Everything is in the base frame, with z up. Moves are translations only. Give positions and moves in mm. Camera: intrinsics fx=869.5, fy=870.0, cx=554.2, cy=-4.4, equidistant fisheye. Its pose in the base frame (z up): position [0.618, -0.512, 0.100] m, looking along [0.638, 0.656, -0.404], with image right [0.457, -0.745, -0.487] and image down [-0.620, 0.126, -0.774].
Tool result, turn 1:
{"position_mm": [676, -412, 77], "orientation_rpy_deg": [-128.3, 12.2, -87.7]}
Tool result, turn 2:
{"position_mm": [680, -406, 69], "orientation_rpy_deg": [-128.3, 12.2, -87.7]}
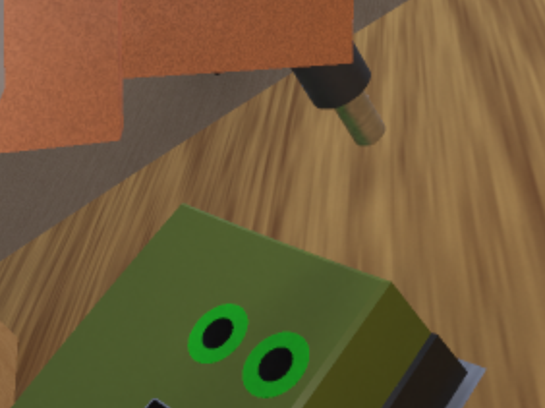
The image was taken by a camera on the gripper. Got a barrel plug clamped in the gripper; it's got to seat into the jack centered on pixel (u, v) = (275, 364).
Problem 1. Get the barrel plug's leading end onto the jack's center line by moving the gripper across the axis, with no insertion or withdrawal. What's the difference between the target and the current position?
[-37, -1, 0]
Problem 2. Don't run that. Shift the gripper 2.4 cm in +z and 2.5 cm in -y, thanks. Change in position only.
[0, -25, 24]
